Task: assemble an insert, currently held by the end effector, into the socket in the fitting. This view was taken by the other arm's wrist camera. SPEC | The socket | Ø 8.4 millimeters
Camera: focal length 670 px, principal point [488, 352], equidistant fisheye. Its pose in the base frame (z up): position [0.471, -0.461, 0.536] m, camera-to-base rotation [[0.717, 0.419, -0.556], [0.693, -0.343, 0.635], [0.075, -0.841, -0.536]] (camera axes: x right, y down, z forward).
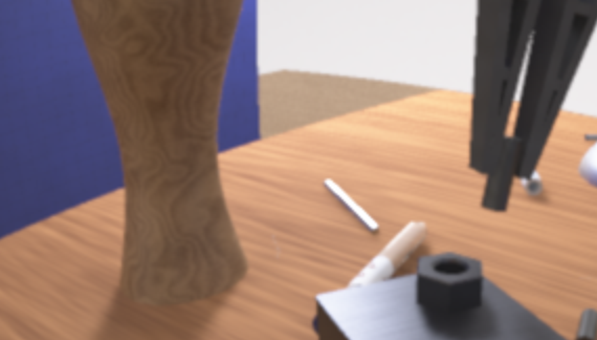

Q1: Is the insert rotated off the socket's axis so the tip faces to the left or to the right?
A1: Left
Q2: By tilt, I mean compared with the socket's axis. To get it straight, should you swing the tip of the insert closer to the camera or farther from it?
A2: farther
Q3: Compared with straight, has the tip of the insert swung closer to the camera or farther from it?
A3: closer
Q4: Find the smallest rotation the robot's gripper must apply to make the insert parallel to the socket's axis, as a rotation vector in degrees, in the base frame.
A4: [10, -1, 0]
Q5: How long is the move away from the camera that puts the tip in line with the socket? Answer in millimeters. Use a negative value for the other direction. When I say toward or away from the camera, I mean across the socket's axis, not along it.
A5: -18.3
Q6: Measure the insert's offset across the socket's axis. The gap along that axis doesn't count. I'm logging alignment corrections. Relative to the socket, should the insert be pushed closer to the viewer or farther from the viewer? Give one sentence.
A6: It should be pushed closer to the viewer.
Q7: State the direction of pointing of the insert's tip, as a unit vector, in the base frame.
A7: [-0.02, -0.18, -0.98]
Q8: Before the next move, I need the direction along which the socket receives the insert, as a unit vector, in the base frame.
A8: [0.00, 0.00, -1.00]
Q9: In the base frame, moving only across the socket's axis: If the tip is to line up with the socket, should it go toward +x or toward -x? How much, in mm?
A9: 5.3 mm +x
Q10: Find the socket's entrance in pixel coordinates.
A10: [450, 266]
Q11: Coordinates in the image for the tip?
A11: [493, 208]
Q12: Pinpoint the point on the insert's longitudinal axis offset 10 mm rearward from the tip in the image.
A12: [501, 172]
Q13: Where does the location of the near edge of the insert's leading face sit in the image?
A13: [493, 211]
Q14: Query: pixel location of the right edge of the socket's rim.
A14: [467, 267]
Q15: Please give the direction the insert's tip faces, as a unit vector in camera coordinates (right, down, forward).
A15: [-0.21, 0.88, 0.42]
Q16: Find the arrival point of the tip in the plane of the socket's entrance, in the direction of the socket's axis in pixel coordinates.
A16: [490, 240]
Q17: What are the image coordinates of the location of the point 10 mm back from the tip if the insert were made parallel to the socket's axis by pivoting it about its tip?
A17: [496, 172]
